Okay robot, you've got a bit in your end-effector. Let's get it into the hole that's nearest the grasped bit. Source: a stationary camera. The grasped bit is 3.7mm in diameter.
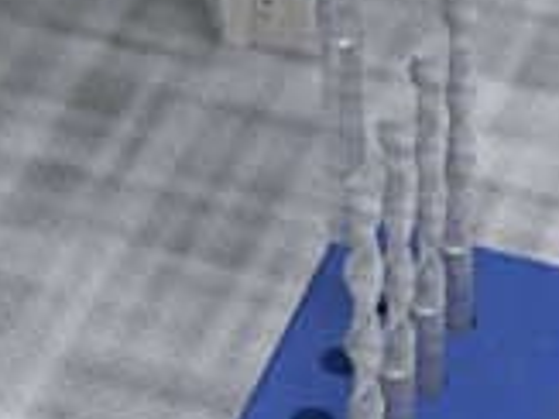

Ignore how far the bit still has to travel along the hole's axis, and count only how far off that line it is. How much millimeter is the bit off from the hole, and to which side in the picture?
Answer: 0.7 mm to the right
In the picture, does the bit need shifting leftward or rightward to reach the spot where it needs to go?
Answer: It needs shifting leftward.
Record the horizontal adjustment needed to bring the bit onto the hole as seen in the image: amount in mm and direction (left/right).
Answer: 0.7 mm left
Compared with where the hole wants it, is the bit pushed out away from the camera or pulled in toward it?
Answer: Pushed out
